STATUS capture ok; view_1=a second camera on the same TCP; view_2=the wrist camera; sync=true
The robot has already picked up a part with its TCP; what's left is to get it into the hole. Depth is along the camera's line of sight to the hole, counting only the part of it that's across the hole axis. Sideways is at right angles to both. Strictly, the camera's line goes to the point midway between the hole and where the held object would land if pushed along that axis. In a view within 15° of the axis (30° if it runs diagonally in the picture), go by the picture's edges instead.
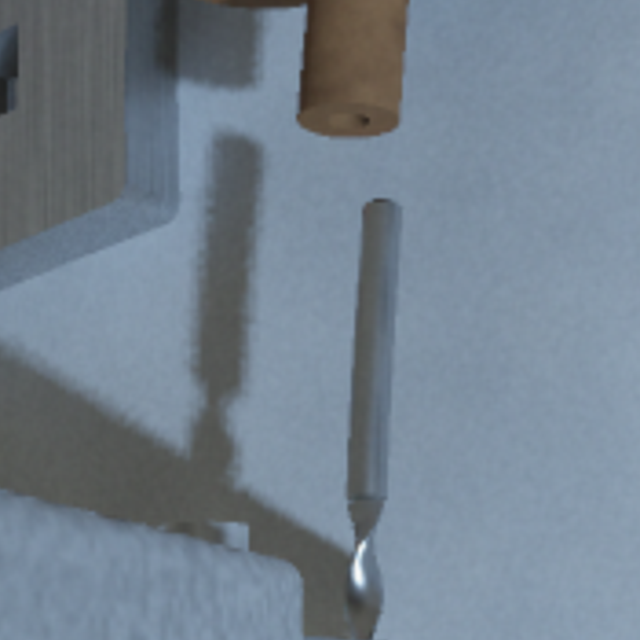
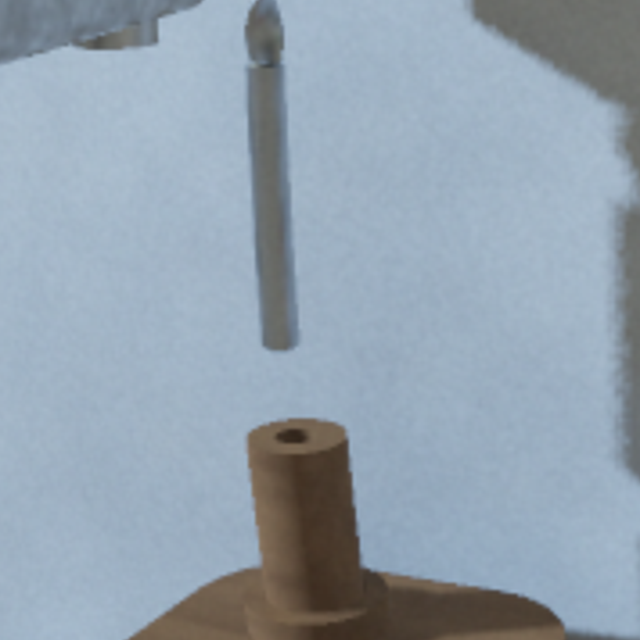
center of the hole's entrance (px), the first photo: [348, 120]
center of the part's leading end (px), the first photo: [383, 203]
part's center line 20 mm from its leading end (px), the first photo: [368, 445]
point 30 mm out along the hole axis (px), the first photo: [331, 483]
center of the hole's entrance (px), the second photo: [296, 435]
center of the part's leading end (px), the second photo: [281, 347]
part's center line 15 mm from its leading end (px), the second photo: [269, 174]
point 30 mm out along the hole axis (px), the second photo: [266, 82]
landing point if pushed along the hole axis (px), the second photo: [288, 422]
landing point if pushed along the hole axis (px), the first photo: [388, 125]
